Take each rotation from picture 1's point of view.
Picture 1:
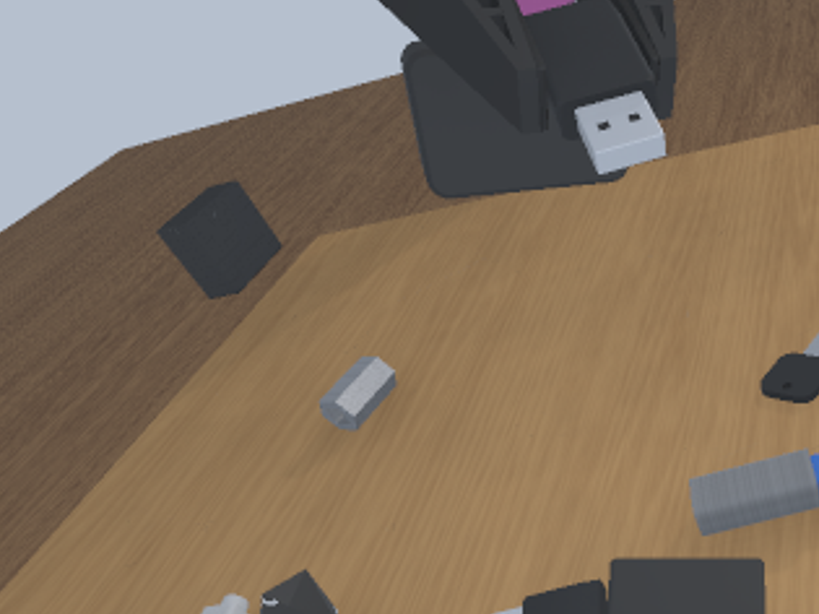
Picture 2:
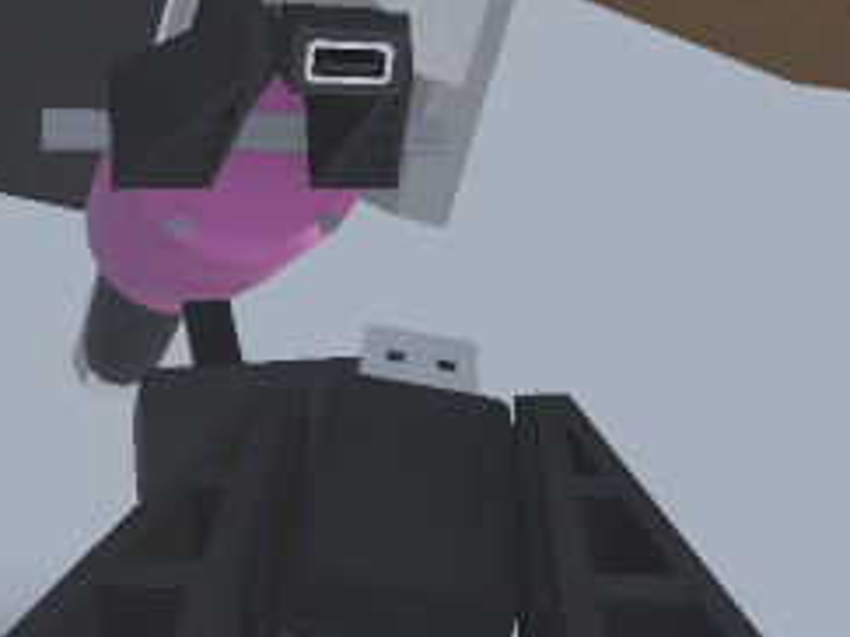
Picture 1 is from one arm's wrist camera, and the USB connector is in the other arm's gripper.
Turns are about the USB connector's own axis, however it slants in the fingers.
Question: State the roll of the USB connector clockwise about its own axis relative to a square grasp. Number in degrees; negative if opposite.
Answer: -11

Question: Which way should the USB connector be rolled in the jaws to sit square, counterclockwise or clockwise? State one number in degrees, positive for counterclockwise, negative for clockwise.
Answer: -11

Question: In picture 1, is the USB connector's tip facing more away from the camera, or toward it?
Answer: toward
